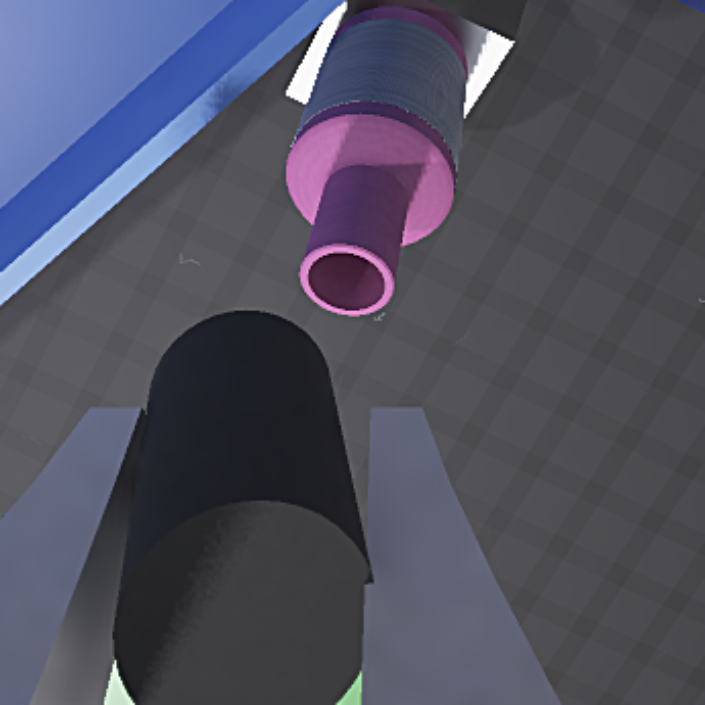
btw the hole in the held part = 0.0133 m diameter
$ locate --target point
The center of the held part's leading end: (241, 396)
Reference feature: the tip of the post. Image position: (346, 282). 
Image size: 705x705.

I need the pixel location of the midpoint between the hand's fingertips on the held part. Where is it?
(260, 456)
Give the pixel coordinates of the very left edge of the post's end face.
(300, 269)
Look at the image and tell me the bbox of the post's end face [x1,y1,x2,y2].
[299, 245, 393, 316]
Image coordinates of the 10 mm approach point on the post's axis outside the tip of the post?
(331, 344)
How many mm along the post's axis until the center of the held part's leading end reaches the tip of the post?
30.4 mm
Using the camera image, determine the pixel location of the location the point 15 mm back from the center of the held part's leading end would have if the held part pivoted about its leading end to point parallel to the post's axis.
(192, 550)
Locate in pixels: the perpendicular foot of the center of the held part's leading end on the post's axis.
(294, 503)
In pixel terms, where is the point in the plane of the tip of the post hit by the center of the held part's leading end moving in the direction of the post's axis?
(307, 186)
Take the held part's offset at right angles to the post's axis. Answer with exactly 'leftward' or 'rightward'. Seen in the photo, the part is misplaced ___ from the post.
leftward
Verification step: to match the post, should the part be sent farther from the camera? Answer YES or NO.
YES
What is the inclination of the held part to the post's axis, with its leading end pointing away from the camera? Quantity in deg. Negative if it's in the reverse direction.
27
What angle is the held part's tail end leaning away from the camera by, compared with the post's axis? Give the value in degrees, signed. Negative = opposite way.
-27
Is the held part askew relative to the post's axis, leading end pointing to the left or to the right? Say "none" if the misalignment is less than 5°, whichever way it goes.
Left
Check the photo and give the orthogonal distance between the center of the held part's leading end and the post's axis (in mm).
15.8
